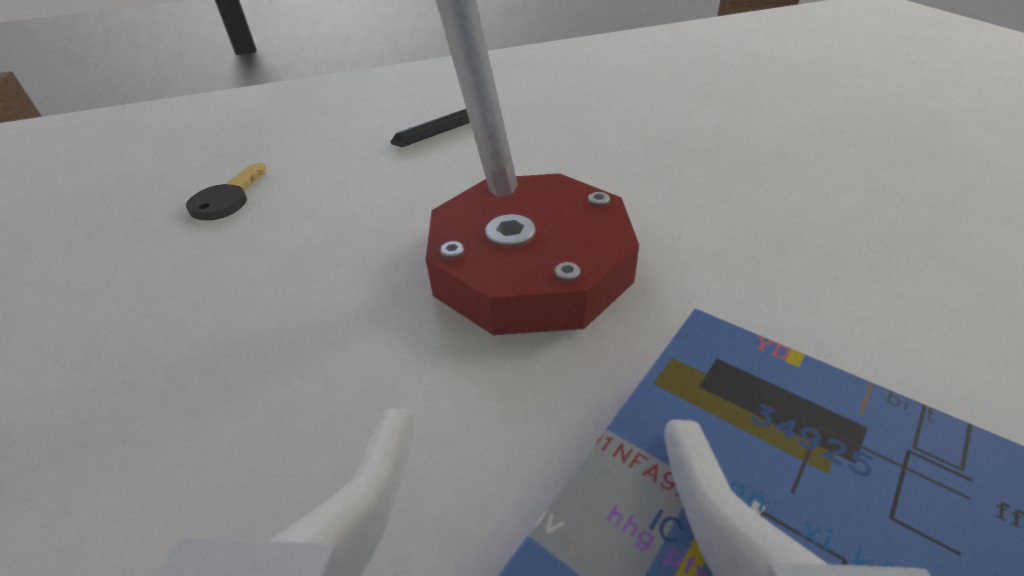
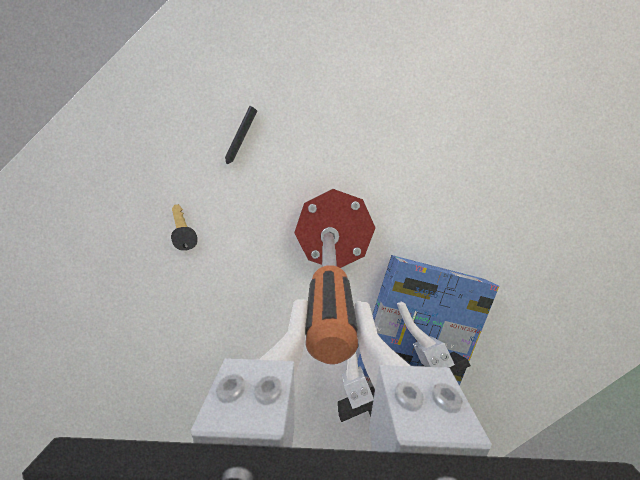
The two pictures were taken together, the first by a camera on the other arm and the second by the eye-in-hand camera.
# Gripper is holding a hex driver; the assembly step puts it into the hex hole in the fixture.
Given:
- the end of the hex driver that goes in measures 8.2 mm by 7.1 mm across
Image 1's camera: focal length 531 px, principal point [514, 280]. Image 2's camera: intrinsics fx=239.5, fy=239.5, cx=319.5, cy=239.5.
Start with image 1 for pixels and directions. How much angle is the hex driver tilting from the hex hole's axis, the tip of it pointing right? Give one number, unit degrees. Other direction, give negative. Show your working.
Tip at [503, 188]
30 mm back along its center line: [479, 94]
If it were straight, that would be at [496, 82]
The difference has a component of 17.0 px left
At about 4.13 px/mm, that's 17.0 / 4.13 = 4.1 mm
Its back end leans asin(4.1 / 30) = 8° that way, so its tip points right
Answer: 8
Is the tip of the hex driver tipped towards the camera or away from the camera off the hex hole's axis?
away
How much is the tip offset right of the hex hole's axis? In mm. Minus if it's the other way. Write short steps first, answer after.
Tip at [503, 188], hex hole at [510, 227]
Gap along the axis ≈ 11.9 mm
Pushed straight in, it lands at [506, 223]
Its miss has a component of 3.6 px left
Scale that way ≈ 3.39 px/mm
Offset = 3.6 / 3.39 = 1.1 mm
Answer: -1.1
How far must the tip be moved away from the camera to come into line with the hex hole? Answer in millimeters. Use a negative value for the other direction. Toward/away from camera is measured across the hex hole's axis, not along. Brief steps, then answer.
Tip at [503, 188], hex hole at [510, 227]
Gap along the axis ≈ 11.9 mm
Pushed straight in, it lands at [506, 223]
Its miss has a component of 4.7 px away from the camera
Scale that way ≈ 1.95 px/mm
Offset = 4.7 / 1.95 = 2.4 mm
Answer: -2.4
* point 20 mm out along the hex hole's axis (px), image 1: [506, 166]
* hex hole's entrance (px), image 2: [330, 236]
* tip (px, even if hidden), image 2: [328, 236]
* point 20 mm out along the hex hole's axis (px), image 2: [332, 240]
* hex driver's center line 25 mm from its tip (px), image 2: [328, 250]
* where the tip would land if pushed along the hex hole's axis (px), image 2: [327, 234]
